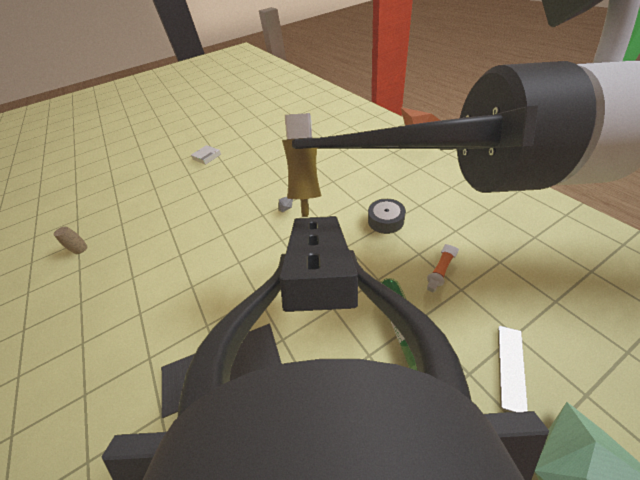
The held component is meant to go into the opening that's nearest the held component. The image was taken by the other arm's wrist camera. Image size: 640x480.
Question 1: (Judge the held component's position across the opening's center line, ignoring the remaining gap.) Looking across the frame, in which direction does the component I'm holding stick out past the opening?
To the left.
